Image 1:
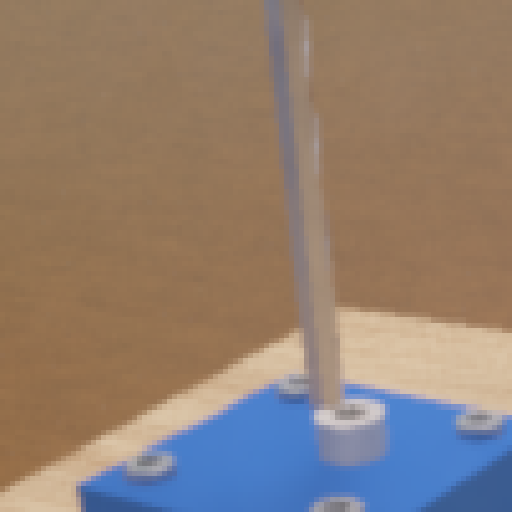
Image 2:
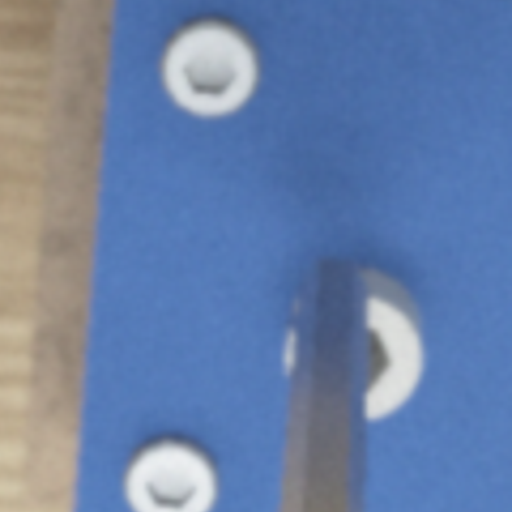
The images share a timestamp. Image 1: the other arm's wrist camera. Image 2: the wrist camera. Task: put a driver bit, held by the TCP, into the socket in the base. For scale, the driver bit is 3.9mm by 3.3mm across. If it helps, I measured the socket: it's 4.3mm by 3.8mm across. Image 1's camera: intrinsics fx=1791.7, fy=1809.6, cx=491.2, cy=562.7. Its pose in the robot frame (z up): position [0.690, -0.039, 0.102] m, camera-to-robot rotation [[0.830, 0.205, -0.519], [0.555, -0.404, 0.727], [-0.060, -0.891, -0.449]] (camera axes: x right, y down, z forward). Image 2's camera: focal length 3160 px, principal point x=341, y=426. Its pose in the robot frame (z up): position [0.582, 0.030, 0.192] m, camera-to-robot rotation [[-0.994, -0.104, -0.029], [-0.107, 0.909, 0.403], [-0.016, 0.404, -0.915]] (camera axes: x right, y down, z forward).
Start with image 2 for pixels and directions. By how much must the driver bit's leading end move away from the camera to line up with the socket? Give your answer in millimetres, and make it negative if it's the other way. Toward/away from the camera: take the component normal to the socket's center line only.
5.4
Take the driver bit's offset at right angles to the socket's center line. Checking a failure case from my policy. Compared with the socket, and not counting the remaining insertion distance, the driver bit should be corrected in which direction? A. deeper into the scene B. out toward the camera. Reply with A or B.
A
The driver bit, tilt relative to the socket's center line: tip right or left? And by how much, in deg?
0 degrees
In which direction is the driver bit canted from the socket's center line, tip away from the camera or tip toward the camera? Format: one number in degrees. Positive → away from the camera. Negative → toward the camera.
0
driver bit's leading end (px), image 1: x=327, y=404
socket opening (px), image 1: x=350, y=413
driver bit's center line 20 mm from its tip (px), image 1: x=306, y=210
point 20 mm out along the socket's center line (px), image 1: x=330, y=225
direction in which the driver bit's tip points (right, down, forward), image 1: [0.06, 0.89, 0.45]
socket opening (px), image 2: x=353, y=358
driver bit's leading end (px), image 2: x=333, y=286
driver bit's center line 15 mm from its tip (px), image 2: x=328, y=398
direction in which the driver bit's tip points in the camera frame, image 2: [0.02, -0.40, 0.91]
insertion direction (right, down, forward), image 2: [0.02, -0.40, 0.91]
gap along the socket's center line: 3.2 mm
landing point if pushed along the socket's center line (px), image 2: x=334, y=265
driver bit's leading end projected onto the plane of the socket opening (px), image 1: x=330, y=433
